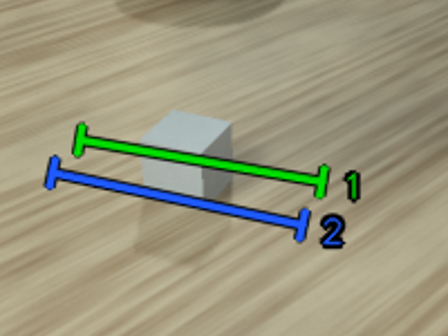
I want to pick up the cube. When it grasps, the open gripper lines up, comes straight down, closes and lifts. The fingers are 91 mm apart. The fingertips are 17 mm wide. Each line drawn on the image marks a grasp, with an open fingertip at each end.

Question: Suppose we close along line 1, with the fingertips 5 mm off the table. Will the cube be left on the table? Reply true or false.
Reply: false
